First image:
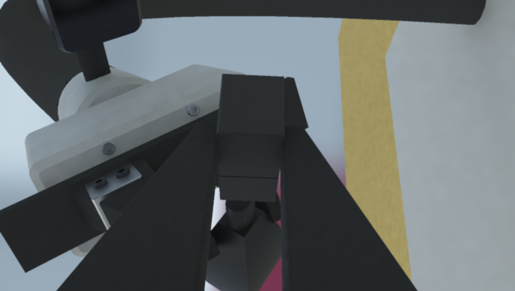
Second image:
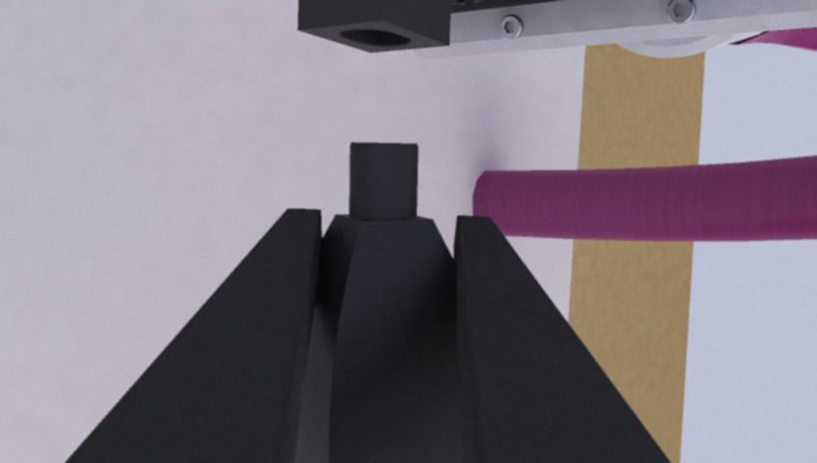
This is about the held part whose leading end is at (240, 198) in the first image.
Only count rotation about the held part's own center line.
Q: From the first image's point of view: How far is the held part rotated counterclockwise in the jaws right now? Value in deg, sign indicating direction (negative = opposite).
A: 25
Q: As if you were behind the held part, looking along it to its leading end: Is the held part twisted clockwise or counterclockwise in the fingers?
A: Clockwise
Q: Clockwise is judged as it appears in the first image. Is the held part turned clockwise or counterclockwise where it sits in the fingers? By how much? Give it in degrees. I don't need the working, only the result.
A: Counterclockwise, 25°
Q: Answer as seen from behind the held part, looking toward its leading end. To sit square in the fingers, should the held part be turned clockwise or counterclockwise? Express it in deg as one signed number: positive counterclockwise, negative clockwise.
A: 25
